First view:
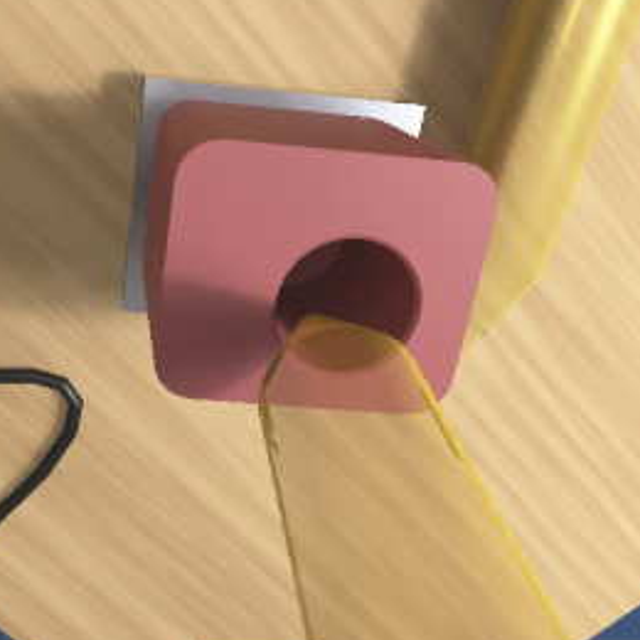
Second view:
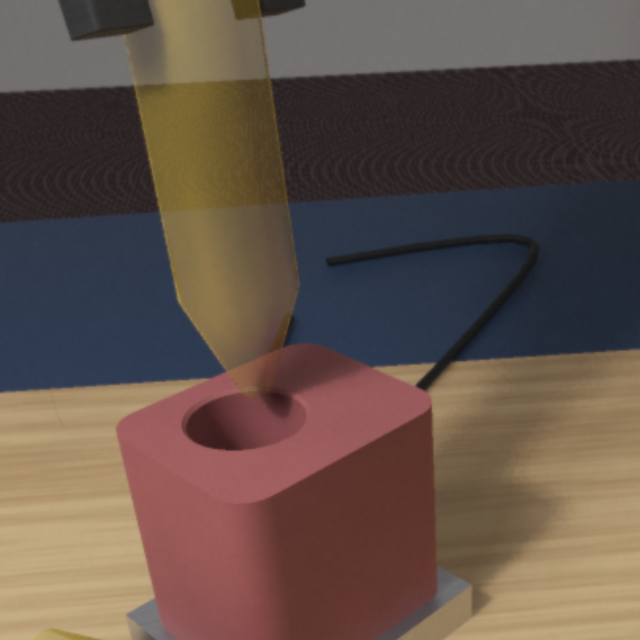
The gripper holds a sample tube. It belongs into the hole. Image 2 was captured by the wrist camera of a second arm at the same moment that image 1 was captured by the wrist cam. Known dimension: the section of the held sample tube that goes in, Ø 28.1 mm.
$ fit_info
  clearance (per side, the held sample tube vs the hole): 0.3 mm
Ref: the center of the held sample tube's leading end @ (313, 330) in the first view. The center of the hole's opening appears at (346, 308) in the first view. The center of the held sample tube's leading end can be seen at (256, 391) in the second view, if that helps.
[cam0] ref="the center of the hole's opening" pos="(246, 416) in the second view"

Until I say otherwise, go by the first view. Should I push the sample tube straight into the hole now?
No. Swing the sample tube's rear end 3° right and 6° toward the top of the picture, pivoting on its tip. Shift the sample tube 7 mm right and 3 mm toward the top of the picture. Then push it straight in.
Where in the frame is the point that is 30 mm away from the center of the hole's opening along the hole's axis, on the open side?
(393, 372)
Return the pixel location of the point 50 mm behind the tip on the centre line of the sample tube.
(373, 489)
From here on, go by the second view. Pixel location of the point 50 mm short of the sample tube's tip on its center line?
(221, 185)
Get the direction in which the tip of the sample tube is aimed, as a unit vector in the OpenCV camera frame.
[0.07, 0.89, 0.46]
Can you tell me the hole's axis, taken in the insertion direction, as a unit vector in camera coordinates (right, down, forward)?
[0.02, 0.84, 0.54]
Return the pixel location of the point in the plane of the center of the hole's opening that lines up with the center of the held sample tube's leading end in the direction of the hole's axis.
(257, 400)
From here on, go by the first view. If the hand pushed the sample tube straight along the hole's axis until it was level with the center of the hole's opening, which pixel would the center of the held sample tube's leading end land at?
(310, 324)
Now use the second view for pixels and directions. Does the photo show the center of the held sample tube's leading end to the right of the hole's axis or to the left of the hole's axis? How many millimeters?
Right, 3 mm
